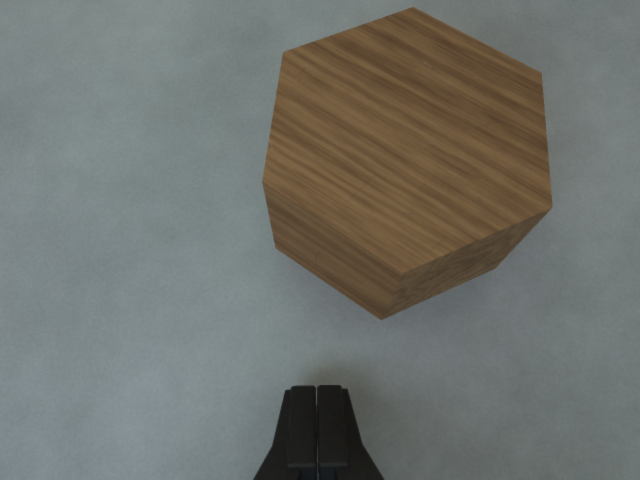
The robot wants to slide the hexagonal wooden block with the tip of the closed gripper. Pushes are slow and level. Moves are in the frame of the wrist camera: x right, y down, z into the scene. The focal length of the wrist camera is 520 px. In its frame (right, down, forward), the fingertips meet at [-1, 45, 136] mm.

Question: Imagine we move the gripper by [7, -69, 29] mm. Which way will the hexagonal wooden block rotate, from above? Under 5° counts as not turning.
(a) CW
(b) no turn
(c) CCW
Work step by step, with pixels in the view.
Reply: The push goes from [316, 413] to [339, 164].
In the view, it goes mostly up.
The center of mass is at [396, 168]. Projected to the push's height, it's at [390, 192].
The push's line passes left of the center of mass.
Pushing up, left of the center of mass, turns it clockwise.
Answer: a

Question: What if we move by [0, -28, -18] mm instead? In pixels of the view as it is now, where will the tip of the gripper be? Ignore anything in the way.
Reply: [316, 314]
